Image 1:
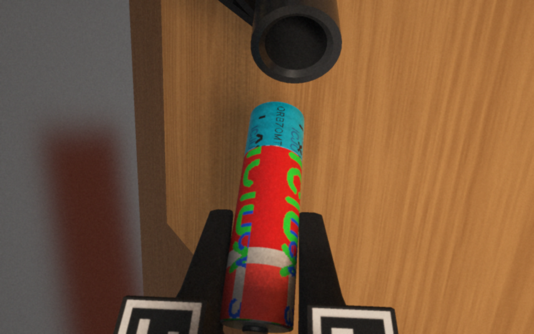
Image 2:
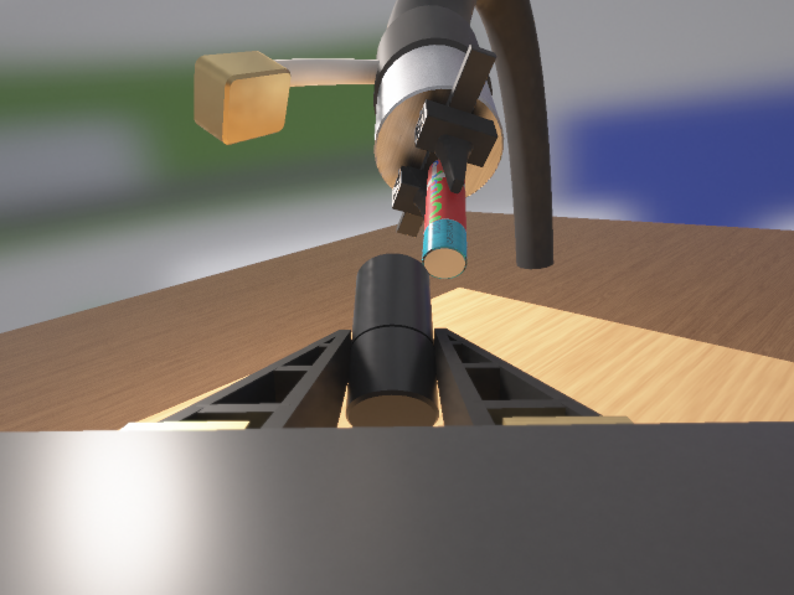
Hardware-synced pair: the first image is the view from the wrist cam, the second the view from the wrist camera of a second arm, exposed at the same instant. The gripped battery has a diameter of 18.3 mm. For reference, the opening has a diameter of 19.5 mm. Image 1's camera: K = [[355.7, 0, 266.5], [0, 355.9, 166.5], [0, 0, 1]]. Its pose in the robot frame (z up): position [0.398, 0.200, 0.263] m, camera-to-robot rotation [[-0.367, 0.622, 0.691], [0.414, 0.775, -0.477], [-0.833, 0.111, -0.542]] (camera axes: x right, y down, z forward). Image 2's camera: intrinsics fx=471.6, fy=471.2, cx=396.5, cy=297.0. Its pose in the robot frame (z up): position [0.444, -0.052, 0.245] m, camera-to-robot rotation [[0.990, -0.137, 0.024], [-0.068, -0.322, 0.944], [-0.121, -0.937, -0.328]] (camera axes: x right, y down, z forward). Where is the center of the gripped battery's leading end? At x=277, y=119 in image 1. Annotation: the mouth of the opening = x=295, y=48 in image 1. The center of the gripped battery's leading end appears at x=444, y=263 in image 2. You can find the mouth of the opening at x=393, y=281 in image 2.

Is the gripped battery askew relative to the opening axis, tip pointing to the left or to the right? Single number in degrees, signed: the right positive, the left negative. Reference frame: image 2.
-5.0
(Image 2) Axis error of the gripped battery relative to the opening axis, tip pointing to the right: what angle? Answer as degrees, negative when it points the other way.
-5.0
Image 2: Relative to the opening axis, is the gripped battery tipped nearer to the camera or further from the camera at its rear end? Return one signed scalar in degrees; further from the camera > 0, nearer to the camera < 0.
-1.1
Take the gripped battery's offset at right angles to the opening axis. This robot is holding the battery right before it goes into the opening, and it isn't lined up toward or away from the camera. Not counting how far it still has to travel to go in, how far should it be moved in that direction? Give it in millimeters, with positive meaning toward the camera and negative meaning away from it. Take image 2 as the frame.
+3 mm
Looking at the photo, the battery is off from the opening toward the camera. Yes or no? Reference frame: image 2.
No
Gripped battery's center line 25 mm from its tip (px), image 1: x=270, y=183
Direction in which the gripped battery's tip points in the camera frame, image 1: [0.10, -0.85, 0.52]
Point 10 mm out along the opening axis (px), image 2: x=393, y=263
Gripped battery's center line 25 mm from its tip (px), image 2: x=445, y=224
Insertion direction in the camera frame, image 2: [0.00, 0.72, -0.69]
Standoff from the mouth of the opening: 11 mm
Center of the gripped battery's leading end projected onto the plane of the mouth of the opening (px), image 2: x=446, y=283
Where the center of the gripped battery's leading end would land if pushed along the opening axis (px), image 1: x=278, y=96
